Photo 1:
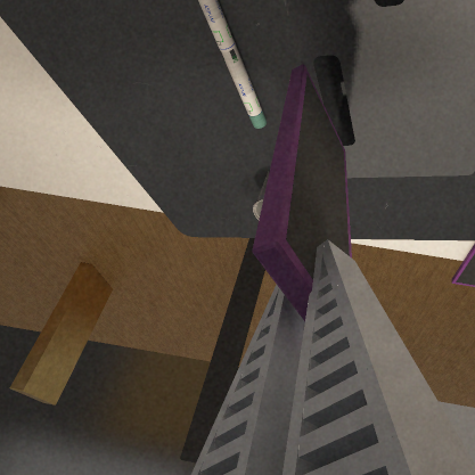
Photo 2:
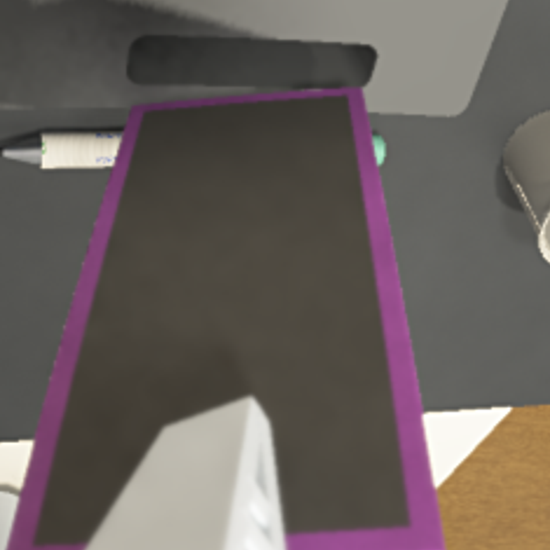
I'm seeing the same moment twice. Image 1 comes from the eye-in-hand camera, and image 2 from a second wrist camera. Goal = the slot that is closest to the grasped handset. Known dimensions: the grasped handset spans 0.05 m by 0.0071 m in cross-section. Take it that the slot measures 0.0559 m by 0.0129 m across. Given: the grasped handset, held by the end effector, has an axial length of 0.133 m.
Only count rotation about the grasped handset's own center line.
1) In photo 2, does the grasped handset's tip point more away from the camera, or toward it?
away

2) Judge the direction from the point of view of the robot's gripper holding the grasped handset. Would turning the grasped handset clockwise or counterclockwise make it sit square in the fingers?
counterclockwise

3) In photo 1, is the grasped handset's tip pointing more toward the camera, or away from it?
away
